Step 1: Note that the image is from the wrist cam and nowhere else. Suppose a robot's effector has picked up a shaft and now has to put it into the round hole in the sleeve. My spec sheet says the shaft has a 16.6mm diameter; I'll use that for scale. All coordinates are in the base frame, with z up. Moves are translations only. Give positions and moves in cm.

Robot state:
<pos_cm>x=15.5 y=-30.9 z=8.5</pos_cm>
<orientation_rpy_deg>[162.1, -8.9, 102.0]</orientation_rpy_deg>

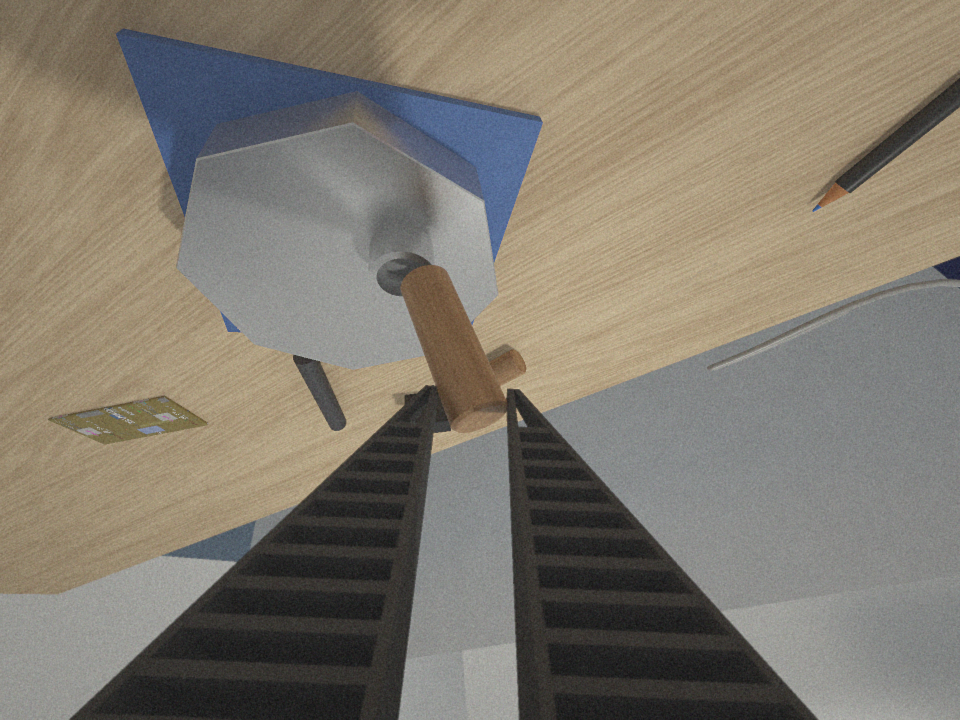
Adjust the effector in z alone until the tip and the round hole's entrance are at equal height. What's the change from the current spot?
x=0.0 y=0.0 z=-0.3
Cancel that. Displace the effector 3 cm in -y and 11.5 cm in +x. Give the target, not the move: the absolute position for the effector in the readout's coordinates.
x=27.0 y=-33.9 z=8.5
